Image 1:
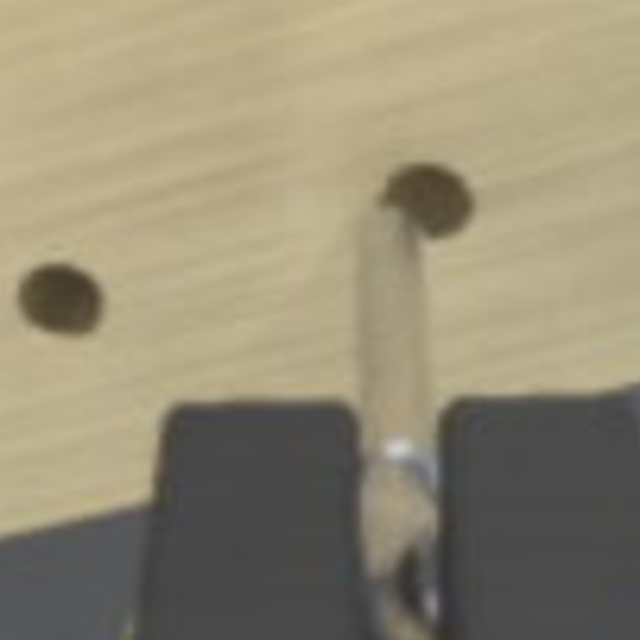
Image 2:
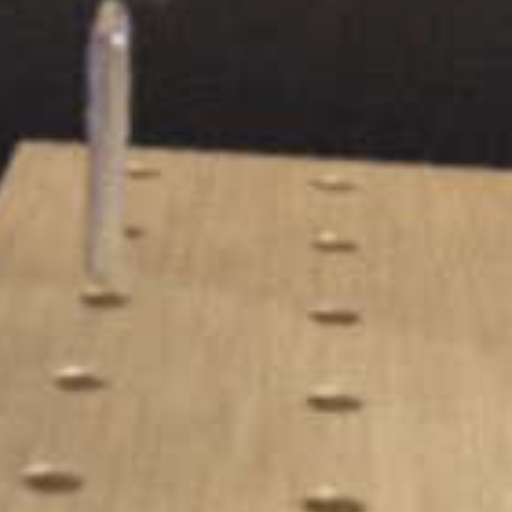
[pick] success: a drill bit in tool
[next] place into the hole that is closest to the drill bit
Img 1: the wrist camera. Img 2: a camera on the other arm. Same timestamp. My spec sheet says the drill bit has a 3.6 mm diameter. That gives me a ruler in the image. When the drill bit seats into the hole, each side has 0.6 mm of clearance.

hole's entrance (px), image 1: (425, 205)
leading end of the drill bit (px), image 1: (389, 234)
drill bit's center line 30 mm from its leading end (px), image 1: (401, 572)
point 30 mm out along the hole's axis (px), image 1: (414, 531)
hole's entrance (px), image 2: (102, 298)
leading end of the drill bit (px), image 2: (103, 273)
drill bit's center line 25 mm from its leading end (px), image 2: (111, 14)
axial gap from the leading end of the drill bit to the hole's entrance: 2 mm
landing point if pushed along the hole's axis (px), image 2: (102, 291)
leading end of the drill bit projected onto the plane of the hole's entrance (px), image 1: (390, 218)
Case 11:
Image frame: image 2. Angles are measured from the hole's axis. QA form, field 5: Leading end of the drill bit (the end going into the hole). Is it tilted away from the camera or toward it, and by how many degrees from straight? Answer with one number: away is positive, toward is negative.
2°
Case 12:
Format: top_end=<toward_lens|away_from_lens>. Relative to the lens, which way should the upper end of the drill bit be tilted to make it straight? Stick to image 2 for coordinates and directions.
top_end=away_from_lens
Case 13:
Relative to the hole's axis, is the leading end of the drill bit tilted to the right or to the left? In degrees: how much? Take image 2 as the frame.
right, 1°
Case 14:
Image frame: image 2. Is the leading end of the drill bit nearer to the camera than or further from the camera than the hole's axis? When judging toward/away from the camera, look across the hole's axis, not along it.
further
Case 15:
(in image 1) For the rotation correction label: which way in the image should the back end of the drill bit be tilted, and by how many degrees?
Left, 3°
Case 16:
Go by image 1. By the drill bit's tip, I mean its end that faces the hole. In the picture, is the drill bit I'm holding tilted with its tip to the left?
Yes
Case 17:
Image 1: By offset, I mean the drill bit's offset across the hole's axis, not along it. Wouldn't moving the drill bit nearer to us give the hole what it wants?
Yes
